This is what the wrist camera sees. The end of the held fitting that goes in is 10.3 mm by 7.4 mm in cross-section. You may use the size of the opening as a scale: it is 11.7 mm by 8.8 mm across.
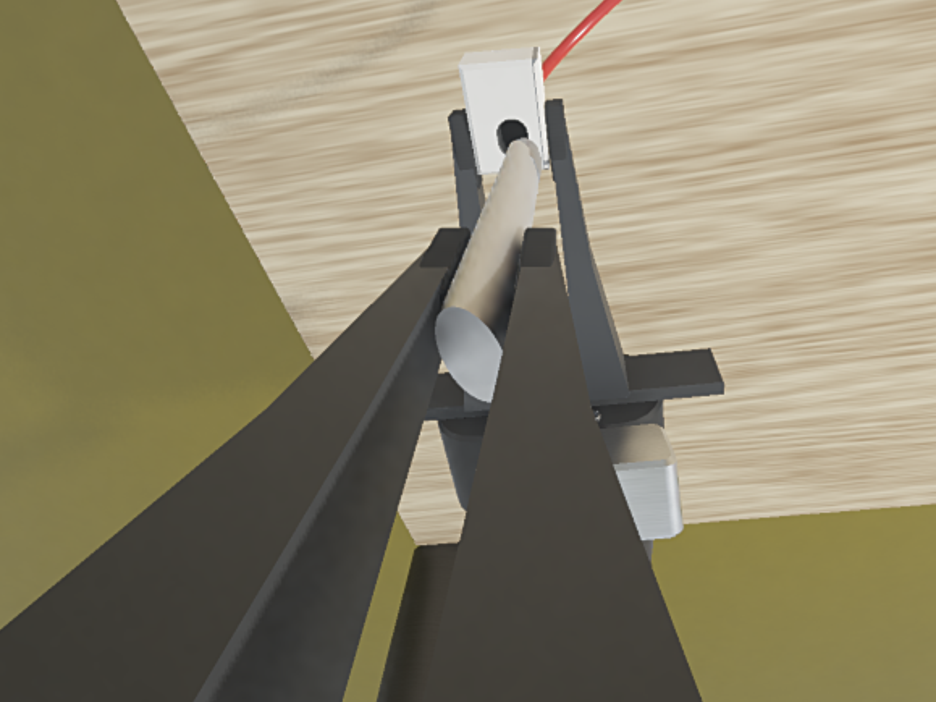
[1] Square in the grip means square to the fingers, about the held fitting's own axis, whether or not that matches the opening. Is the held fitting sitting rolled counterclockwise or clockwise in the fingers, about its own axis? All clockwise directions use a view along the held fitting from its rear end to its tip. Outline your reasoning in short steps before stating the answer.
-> Across its tip, its midline runs from (515, 157) to (538, 152)
Square in the fingers, that would run from (515, 154) to (538, 155)
So it's rolled about 15° counterclockwise
=> Counterclockwise
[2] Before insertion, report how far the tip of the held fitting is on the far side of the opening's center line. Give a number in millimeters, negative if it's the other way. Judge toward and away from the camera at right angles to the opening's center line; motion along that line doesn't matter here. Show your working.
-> Tip at (526, 154), opening at (512, 138)
Gap along the axis ≈ 32.3 mm
Pushed straight in, it lands at (531, 112)
Its miss has a component of 28.9 px to the near side
Scale that way ≈ 3.12 px/mm
Offset = 28.9 / 3.12 = 9.3 mm
=> -9.3
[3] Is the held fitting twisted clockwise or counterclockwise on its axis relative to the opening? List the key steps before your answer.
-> Across its tip, its midline runs from (515, 157) to (538, 152)
Matched to the opening, that would run from (515, 155) to (538, 154)
So it's rolled about 10° counterclockwise
=> Counterclockwise
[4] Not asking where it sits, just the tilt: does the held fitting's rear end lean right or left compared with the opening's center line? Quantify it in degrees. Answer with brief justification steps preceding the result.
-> Tip at (526, 154)
50 mm back along its center line: (497, 263)
If it were straight, that would be at (514, 266)
The difference has a component of 16.4 px left
At about 5.65 px/mm, that's 16.4 / 5.65 = 2.9 mm
Its rear end leans asin(2.9 / 50) = 3° that way, so its tip points right
=> 3° left
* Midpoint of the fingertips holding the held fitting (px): (498, 250)
